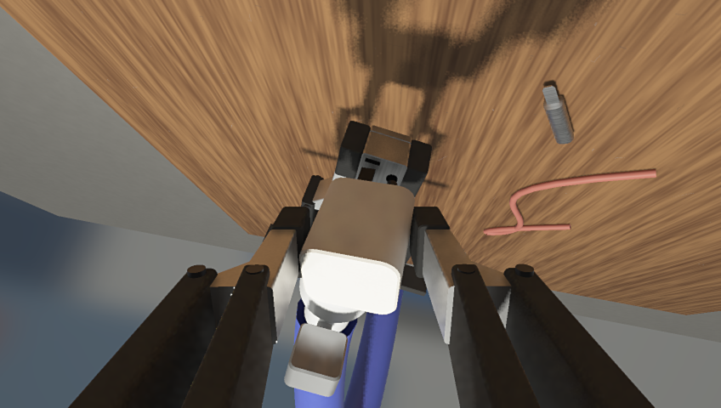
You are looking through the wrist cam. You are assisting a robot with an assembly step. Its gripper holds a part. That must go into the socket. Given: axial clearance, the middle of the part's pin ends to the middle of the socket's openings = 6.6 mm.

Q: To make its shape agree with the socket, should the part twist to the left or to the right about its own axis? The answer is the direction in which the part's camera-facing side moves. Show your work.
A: Across its tip, its midline runs from (361, 178) to (397, 184)
Matched to the socket, that would run from (362, 175) to (396, 187)
So it's rolled about 13° to the left
Final answer: right

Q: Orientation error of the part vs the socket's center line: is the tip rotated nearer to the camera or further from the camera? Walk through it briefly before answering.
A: If it were straight, the part would be seen about 40° from end-on
It's seen about 42° from end-on
Its back end leans 42 - 40 = 2° further from the camera, so its tip points nearer to the camera
Final answer: nearer

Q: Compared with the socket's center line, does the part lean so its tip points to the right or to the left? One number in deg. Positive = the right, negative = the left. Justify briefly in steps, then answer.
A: Tip at (379, 181)
50 mm back along its center line: (353, 269)
If it were straight, that would be at (358, 268)
The difference has a component of 5.0 px to the left
At about 2.78 px/mm, that's 5.0 / 2.78 = 1.8 mm
Its back end leans asin(1.8 / 50) = 2° that way, so its tip points to the right
Final answer: 2

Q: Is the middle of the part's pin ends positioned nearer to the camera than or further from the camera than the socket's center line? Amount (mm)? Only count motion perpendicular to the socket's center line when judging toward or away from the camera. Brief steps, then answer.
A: Tip at (379, 181), socket at (379, 175)
Gap along the axis ≈ 6.6 mm
Pushed straight in, it lands at (381, 172)
Its miss has a component of 3.1 px nearer to the camera
Scale that way ≈ 1.68 px/mm
Offset = 3.1 / 1.68 = 1.8 mm
Final answer: nearer, 1.8 mm
